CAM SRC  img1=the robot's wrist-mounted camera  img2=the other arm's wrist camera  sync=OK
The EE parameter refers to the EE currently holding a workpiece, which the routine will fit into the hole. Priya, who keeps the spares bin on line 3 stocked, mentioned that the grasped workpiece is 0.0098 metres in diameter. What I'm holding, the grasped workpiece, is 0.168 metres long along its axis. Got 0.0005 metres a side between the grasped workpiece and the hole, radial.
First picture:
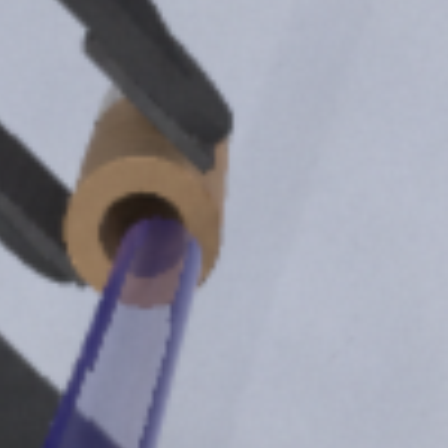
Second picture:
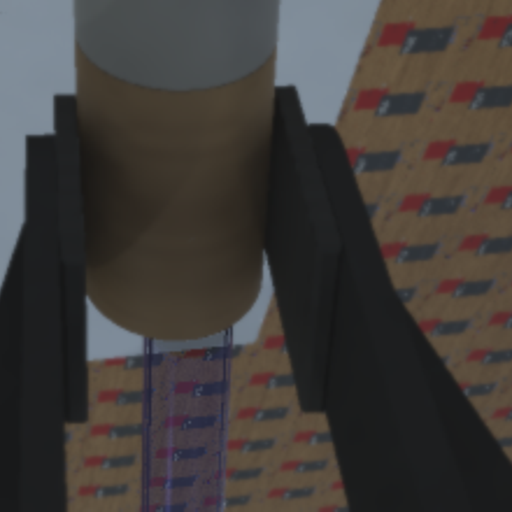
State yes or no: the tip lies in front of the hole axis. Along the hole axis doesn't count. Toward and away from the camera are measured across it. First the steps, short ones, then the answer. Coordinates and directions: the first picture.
The first picture: tip at [160, 259], hole at [143, 235]
The second picture: tip at [188, 323], hole at [170, 270]
Let g be the gap along the axis, d the offset away from the first picture's camera, and s the offset to the right in the first picture
s ≈ 2.5 mm
In the first picture it looks 2.3 mm out along the axis: 0.33 g + 0.94 d - 0.02 s = 2.3
In the second picture it looks 5.5 mm out along the axis: 0.7 g - 0.34 d - 0.63 s = 5.5
Solving: g = 9.7 mm, d = -0.9 mm
Answer: yes
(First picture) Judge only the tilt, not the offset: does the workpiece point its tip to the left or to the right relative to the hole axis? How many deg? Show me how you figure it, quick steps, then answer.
Tip at [160, 259]
30 mm back along its center line: [131, 351]
If it were straight, that would be at [143, 359]
The difference has a component of 13.6 px to the left
At about 9.73 px/mm, that's 13.6 / 9.73 = 1.4 mm
Its back end leans asin(1.4 / 30) = 3° that way, so its tip points to the right
Answer: right, 3°
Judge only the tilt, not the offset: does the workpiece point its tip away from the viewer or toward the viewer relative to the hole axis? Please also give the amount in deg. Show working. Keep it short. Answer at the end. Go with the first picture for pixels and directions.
If it were straight, the workpiece would be seen about 20° from end-on
It's seen about 19° from end-on
Its back end leans 20 - 19 = 1° toward the viewer, so its tip points away from the viewer
Answer: away, 1°
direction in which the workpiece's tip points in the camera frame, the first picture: [0.07, -0.49, 0.87]
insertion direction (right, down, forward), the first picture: [0.03, -0.52, 0.85]
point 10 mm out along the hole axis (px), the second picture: [169, 338]
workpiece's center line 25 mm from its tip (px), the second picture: [182, 485]
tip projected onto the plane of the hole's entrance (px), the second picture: [190, 258]
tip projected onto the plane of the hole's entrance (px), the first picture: [164, 231]
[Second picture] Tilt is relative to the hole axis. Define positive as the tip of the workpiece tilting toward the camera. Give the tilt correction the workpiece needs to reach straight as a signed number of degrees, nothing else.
3
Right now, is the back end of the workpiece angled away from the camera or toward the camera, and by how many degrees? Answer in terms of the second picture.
Toward the camera, 3 degrees
